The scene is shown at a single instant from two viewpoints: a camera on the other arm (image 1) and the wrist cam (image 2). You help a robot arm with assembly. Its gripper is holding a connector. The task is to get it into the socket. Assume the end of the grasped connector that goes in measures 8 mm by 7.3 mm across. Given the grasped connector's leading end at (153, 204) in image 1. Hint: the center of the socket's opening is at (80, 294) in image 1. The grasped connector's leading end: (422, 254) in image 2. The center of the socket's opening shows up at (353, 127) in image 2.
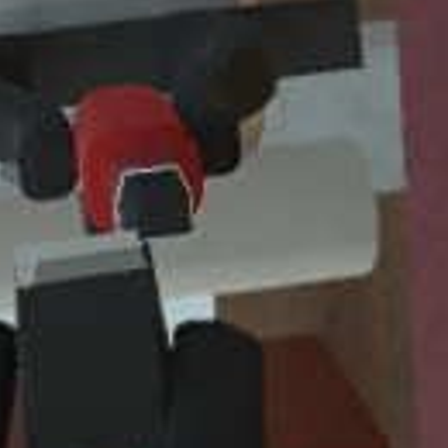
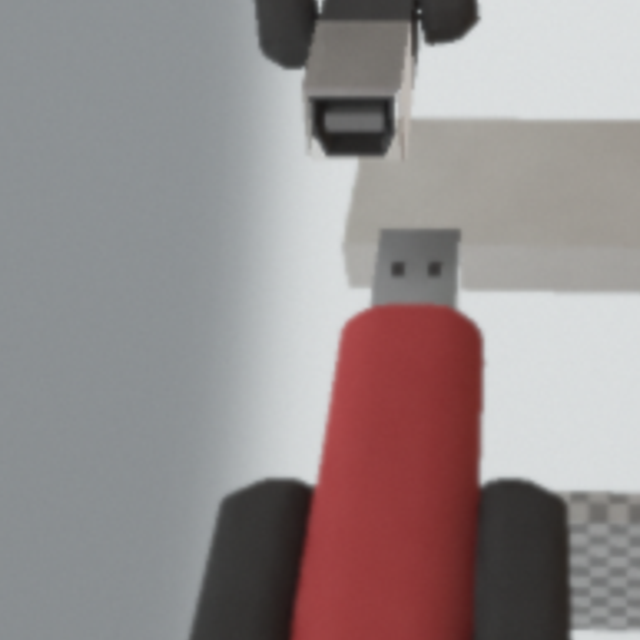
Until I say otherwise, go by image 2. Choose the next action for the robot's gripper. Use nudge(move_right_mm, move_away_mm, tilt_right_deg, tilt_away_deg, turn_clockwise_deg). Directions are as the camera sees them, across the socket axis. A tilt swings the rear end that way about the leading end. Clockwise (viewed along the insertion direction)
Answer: nudge(-9.0, -1.9, 0, 0, 0)
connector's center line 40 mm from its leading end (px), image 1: (124, 136)
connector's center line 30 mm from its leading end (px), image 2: (396, 522)
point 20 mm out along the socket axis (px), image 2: (329, 259)
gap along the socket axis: 16.0 mm
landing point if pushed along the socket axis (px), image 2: (432, 150)
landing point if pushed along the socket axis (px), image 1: (170, 244)
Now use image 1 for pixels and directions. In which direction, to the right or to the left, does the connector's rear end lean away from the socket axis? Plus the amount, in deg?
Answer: 0 degrees
